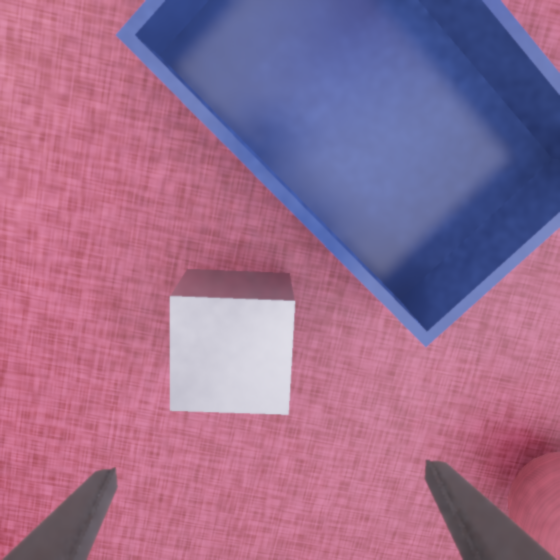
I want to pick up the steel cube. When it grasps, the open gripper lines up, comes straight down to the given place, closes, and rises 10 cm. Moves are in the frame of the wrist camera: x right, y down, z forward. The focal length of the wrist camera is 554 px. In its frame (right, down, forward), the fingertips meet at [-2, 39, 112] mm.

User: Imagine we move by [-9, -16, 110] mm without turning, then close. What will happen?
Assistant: It's held firmly, and lifts cleanly.
